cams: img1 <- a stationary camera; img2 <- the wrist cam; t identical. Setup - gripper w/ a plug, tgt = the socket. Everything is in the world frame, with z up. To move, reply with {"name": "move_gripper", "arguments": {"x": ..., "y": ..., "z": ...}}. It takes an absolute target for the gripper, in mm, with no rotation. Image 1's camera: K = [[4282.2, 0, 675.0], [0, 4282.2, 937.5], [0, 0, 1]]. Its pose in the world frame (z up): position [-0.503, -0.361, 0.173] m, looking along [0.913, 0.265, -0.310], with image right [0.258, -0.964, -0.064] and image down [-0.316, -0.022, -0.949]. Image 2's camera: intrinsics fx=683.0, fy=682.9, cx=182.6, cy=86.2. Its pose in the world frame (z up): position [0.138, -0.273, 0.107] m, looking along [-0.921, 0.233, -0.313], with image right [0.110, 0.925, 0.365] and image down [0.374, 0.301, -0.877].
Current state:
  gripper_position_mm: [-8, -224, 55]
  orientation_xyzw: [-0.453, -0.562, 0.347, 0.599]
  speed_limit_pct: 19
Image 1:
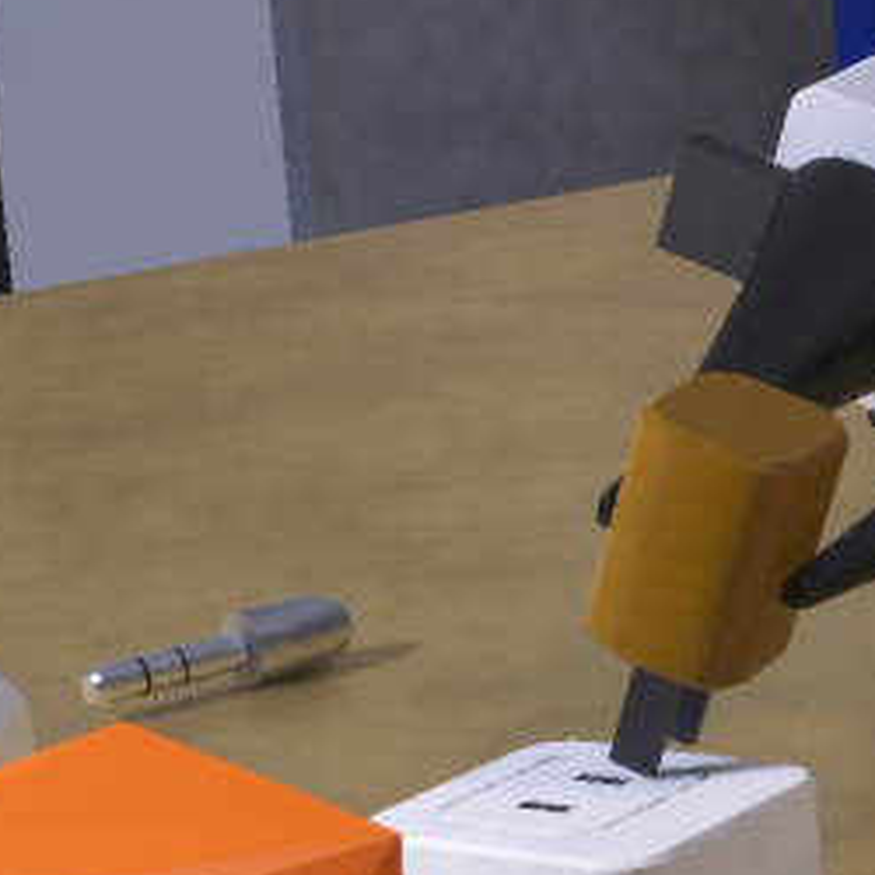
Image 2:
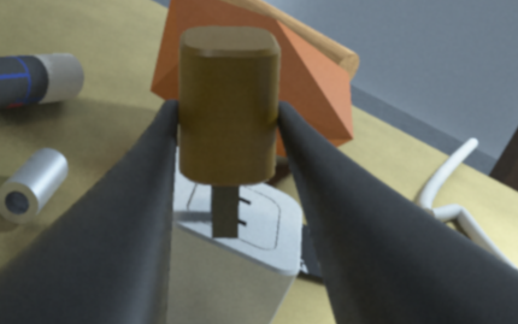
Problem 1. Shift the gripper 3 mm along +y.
{"name": "move_gripper", "arguments": {"x": -8, "y": -221, "z": 55}}

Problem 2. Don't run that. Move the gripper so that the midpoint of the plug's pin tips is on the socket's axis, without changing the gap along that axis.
{"name": "move_gripper", "arguments": {"x": -21, "y": -217, "z": 55}}
